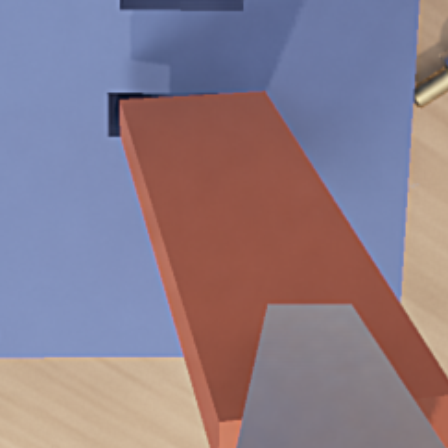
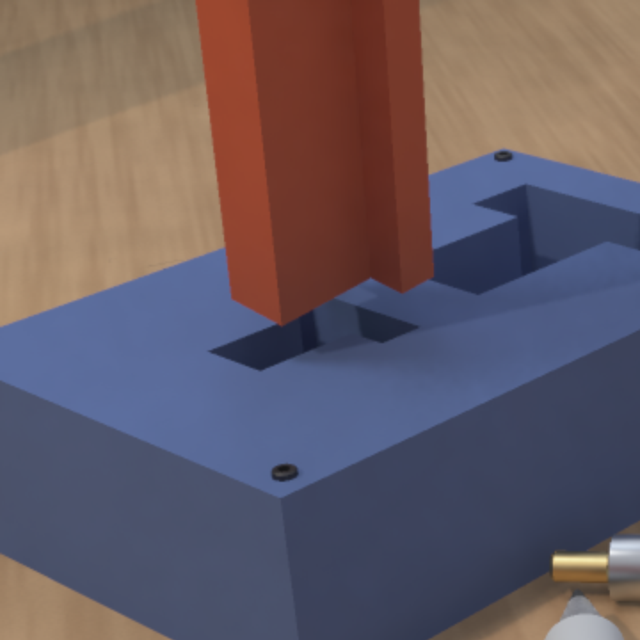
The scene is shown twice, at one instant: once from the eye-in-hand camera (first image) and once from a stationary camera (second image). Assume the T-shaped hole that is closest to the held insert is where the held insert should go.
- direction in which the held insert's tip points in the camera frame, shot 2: [-0.04, 0.81, 0.59]
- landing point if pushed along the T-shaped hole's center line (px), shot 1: [193, 148]

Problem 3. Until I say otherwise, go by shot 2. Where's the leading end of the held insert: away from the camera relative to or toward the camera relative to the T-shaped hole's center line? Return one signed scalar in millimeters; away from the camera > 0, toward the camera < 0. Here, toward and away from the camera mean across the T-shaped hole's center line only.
+0.2
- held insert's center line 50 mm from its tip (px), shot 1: [245, 289]

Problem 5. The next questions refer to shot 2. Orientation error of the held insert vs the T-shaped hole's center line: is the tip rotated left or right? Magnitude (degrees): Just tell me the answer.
left, 1°

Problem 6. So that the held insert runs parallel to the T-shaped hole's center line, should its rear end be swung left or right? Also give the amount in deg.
left, 1°
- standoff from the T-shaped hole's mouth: 10.0 mm
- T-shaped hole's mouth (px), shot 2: [300, 334]
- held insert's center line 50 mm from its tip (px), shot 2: [295, 22]
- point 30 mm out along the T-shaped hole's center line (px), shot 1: [180, 214]
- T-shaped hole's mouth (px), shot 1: [181, 163]
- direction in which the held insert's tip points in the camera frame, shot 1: [-0.21, -0.39, 0.90]

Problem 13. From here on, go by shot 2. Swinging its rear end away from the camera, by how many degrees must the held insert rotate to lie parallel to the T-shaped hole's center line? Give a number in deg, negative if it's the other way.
+11

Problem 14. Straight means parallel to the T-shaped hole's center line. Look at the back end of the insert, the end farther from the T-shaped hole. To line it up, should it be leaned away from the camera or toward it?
Away

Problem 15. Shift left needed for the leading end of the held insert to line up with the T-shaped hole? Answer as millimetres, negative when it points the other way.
+4.2

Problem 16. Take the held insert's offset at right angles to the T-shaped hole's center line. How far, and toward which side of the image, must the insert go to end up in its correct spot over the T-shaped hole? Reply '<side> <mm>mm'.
left 4.2mm
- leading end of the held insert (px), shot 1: [193, 163]
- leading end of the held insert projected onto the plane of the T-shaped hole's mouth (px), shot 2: [324, 331]
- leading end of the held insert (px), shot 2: [318, 279]

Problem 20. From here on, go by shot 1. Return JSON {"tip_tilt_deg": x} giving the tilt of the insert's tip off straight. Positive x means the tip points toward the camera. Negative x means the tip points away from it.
{"tip_tilt_deg": 6}

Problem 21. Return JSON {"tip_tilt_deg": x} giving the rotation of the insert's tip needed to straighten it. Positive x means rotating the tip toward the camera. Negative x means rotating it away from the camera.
{"tip_tilt_deg": -6}

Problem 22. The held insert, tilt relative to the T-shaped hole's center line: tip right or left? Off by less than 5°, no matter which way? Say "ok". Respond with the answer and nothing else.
left
